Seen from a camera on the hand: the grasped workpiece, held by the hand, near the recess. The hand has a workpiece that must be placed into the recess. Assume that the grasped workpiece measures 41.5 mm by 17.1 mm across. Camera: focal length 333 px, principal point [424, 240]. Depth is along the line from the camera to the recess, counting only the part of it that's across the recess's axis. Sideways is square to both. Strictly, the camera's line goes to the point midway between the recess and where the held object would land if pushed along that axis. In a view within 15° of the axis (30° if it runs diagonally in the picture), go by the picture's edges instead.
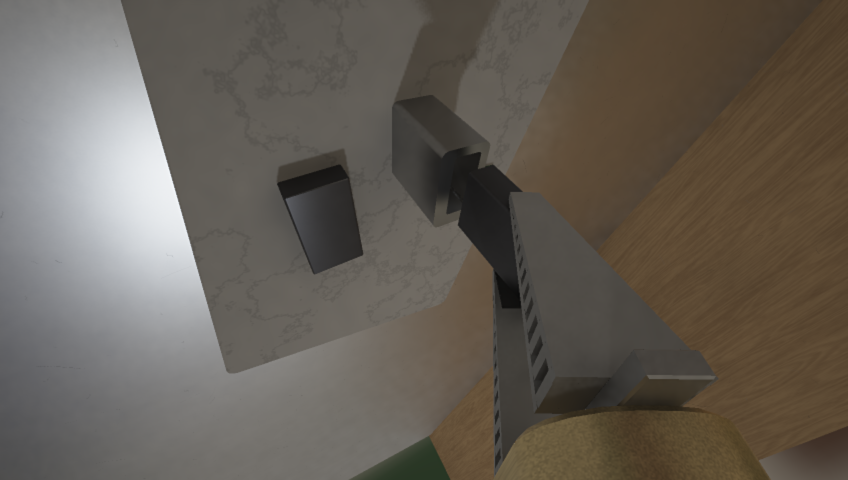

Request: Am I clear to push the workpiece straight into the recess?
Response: Yes. It's lined up and straight, so push it straight in.

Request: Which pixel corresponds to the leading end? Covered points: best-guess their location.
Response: [474, 196]

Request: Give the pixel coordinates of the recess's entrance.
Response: [462, 185]

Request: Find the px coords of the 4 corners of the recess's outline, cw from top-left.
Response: [455, 158], [481, 151], [469, 207], [445, 215]

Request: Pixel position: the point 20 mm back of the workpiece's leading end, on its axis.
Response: [495, 218]

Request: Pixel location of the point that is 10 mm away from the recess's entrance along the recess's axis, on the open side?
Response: [472, 194]

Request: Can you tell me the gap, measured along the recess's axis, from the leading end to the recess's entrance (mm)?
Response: 12

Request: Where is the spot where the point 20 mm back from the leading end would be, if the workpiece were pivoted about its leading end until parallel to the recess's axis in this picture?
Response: [495, 218]

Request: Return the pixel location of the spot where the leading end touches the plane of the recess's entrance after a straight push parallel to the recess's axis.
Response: [463, 185]
